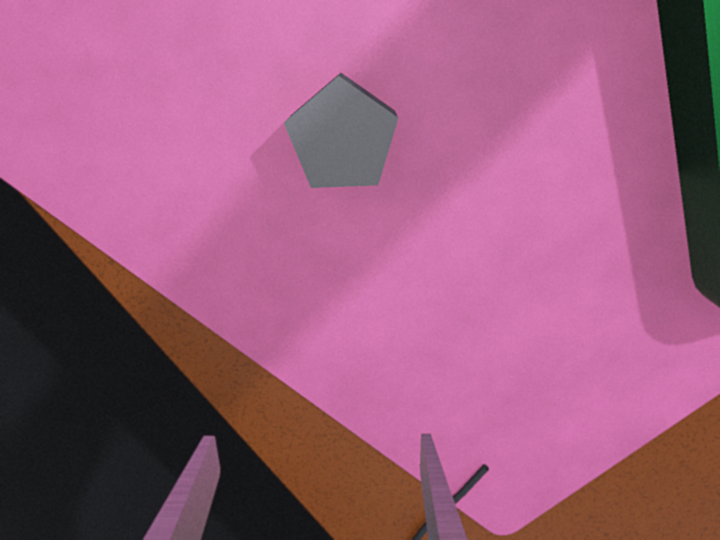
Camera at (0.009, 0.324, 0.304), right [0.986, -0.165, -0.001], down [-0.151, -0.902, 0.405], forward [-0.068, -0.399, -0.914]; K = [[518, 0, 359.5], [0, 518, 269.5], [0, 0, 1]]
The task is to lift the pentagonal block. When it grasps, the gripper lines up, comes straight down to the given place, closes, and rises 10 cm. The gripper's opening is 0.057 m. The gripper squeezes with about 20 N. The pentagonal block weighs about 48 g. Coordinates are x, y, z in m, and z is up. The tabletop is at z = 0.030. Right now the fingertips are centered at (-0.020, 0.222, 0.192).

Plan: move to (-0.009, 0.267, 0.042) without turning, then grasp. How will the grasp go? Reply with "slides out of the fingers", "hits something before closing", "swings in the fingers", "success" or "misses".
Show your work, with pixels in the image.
Open fingertips: (287, 169) and (399, 167)
Their height above the table: 0.012 m
Way in: clear.
The fingers overlap it by 0.017 m from their tips.
Width at the pads: 0.040 m
Once gripped, the pads press on it about 20° from head-on.
Weight: about 48 g
Center of mass: (342, 134), 0.019 m horizontally from the middle of where it's gripped
The pads can hold that.
Answer: success

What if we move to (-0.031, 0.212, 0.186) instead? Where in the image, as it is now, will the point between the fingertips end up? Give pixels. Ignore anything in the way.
(289, 469)

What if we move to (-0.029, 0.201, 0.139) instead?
(315, 397)

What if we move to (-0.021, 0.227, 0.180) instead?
(312, 411)
